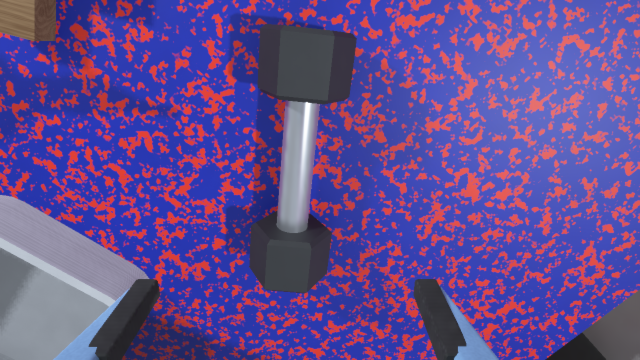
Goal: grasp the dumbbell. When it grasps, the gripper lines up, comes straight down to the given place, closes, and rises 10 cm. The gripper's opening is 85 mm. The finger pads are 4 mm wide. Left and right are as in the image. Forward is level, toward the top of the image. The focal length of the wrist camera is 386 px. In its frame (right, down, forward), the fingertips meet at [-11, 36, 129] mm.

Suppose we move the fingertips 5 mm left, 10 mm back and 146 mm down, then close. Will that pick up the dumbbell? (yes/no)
no

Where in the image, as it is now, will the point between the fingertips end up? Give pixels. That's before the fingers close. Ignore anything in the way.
[296, 172]

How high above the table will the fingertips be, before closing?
43 mm
